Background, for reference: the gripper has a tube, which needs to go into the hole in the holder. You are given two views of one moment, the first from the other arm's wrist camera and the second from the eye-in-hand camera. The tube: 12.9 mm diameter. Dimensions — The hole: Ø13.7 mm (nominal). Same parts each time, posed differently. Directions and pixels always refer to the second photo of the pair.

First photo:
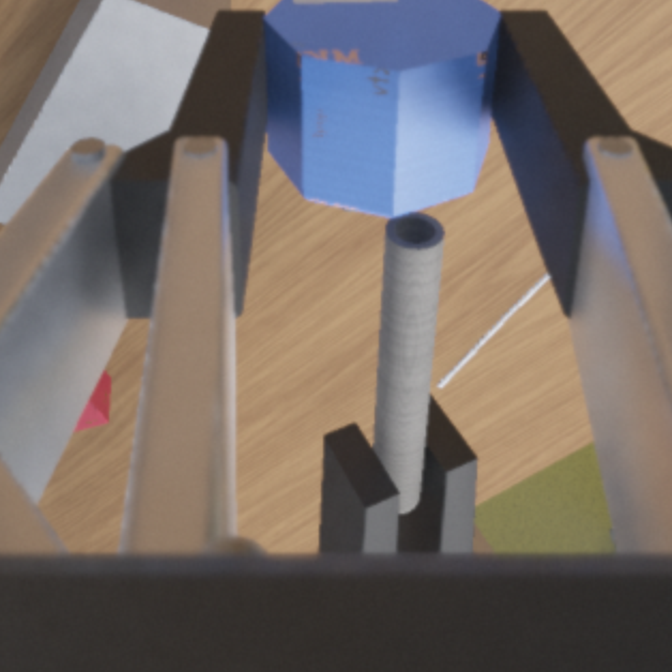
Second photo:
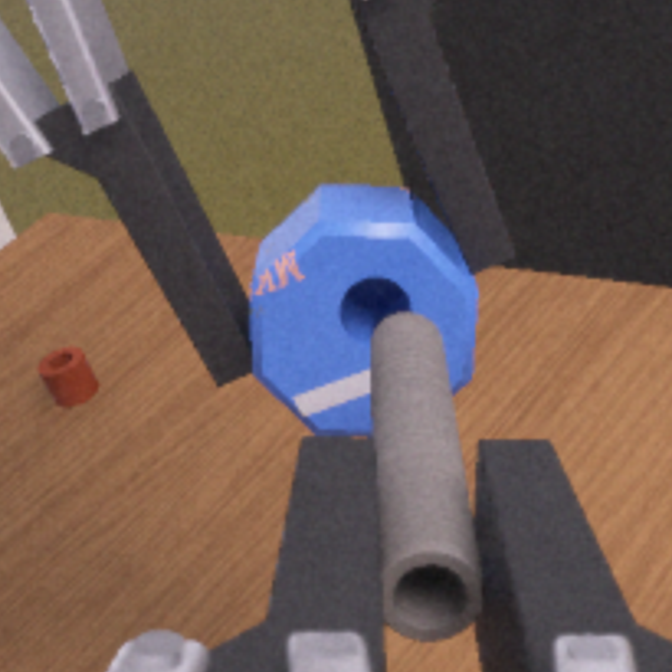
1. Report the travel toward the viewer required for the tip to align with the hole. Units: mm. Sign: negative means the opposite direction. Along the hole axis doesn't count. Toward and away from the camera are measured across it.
1.0

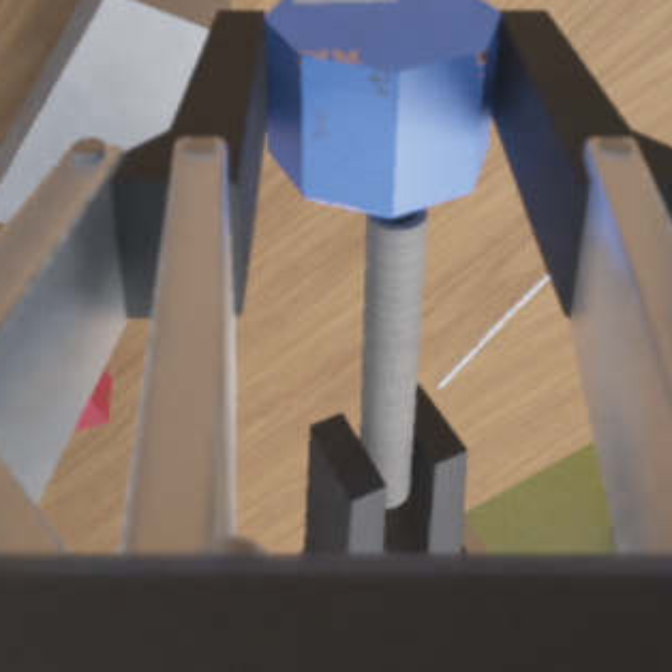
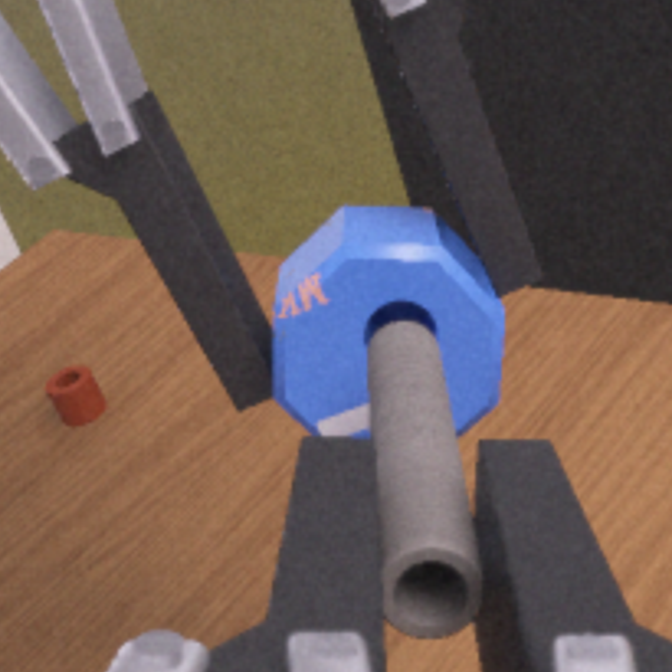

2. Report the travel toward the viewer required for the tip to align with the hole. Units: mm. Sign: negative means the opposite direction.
0.0
